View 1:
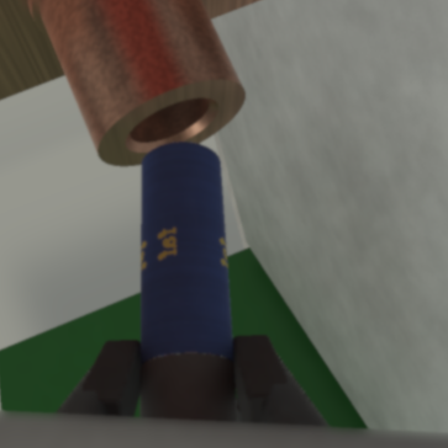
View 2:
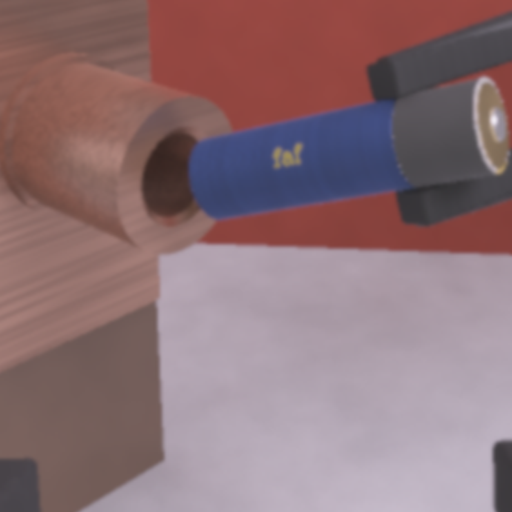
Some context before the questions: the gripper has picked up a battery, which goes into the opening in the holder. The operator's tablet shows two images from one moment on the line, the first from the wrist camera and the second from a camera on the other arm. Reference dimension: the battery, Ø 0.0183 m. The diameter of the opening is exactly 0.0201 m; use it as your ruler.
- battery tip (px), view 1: (181, 164)
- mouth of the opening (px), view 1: (172, 126)
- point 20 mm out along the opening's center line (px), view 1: (206, 202)
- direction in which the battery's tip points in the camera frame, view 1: [-0.02, -0.88, 0.47]
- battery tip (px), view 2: (212, 179)
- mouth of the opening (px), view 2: (179, 177)
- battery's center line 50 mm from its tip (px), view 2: (420, 139)
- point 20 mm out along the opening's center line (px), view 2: (242, 200)
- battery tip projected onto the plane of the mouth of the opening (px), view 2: (182, 168)
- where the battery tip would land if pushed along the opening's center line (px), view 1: (164, 128)

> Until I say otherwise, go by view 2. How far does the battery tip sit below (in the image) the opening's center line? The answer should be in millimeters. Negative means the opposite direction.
-2

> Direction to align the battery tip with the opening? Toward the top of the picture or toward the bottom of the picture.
down

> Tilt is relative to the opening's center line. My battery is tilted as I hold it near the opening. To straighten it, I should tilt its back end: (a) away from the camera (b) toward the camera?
b

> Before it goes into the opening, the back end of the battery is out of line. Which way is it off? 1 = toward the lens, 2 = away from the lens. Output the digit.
2

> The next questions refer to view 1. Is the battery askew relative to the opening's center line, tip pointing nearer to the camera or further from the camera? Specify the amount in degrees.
further, 18.6°

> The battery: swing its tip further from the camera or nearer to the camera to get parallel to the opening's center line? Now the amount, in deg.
nearer, 18.6°
